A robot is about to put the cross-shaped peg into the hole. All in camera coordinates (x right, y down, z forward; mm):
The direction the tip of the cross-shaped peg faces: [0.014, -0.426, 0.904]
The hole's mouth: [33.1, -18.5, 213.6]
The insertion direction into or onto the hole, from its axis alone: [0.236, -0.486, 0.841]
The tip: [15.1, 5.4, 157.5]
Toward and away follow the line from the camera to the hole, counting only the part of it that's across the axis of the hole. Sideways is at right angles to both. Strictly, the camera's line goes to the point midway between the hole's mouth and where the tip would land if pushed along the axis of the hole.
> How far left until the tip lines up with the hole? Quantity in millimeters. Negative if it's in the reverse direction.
-4
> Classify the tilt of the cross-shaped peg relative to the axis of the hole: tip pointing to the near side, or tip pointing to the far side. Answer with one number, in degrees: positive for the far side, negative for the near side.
7
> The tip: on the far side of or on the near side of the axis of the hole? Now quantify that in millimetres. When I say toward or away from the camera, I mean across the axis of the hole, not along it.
7 mm to the near side
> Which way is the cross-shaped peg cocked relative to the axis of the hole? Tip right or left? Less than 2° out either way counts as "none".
Left
